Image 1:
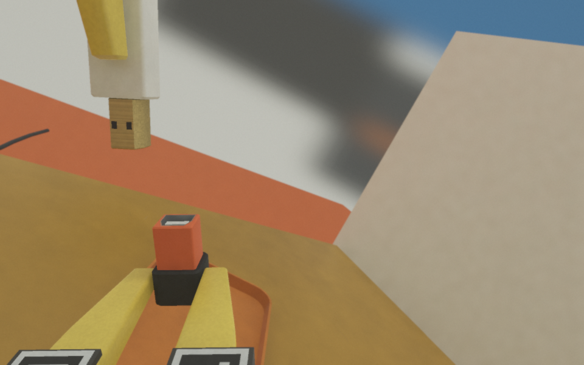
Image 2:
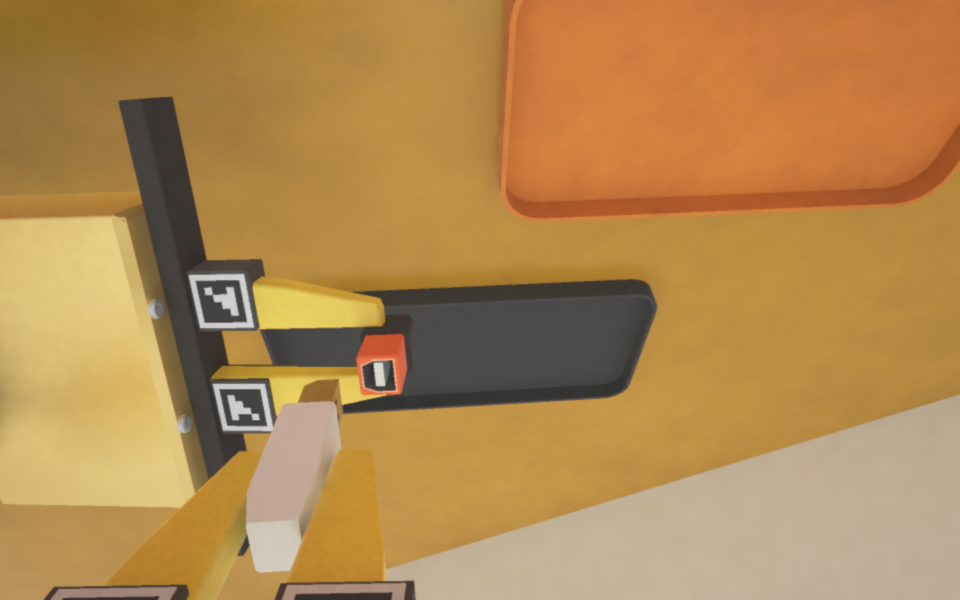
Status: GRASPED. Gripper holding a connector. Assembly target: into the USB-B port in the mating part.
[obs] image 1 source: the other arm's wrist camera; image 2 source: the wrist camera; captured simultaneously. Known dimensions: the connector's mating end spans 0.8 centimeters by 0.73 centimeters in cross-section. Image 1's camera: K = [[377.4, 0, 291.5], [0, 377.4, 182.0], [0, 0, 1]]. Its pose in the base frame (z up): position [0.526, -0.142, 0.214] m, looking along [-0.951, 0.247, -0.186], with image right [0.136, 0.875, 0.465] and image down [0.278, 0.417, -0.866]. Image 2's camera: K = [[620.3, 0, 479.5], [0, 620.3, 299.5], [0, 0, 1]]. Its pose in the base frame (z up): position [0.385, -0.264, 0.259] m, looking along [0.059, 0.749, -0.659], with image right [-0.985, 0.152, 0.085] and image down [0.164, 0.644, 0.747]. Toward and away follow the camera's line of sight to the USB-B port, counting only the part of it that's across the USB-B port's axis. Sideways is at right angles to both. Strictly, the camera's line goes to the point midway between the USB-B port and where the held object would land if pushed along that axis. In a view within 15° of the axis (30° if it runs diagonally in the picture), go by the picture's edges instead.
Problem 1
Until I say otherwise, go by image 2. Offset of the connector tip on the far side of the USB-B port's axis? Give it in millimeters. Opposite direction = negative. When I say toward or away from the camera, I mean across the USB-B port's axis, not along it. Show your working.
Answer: Image 2: leading end at (323, 395), USB-B port at (378, 376)
Image 1: leading end at (129, 147), USB-B port at (176, 220)
Let g be the gap along the axis, d the offset away from image 2's camera, and s the offset to the right in image 2
s ≈ -10.0 mm
In image 2 it looks 7.2 mm out along the axis: 0.48 g + 0.87 d + 0.06 s = 7.2
In image 1 it looks 19.4 mm out along the axis: 0.93 g - 0.25 d + 0.26 s = 19.4
Solving: g = 22.7 mm, d = -3.6 mm
Final answer: -3.6

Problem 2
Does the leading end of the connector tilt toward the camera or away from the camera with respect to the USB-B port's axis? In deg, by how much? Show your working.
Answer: If it were straight, the connector would be seen about 32° from end-on
It's seen about 34° from end-on
Its back end leans 34 - 32 = 2° away from the camera, so its leading end points toward the camera
Final answer: toward, 2 deg
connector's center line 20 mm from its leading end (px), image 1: (125, 63)
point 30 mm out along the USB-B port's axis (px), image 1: (166, 114)
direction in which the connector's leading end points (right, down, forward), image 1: [-0.05, 0.97, 0.23]
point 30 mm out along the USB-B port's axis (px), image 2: (356, 444)
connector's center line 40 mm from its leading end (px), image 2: (279, 538)
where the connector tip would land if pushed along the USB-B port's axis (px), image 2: (345, 349)
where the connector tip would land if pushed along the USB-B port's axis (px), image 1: (140, 231)
